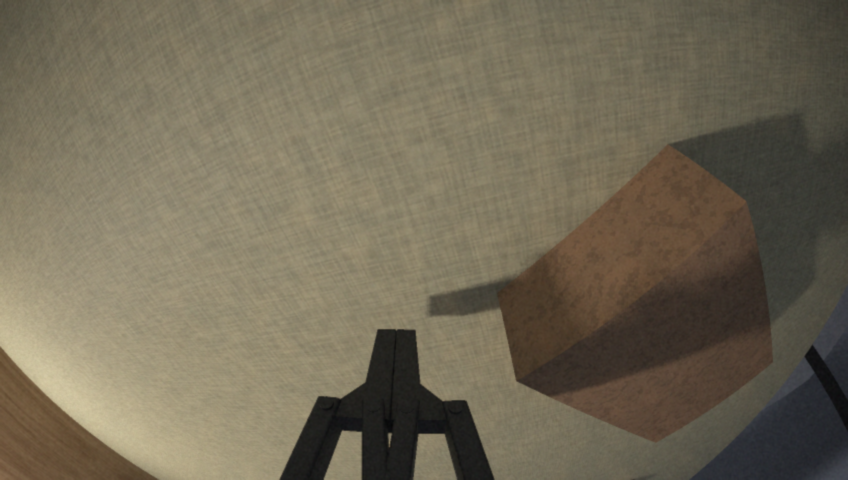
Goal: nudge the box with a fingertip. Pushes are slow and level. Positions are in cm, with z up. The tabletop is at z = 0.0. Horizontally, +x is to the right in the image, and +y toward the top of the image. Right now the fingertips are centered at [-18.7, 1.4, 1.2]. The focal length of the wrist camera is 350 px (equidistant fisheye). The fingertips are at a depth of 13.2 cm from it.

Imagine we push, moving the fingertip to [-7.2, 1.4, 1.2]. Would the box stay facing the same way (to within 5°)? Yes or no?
No
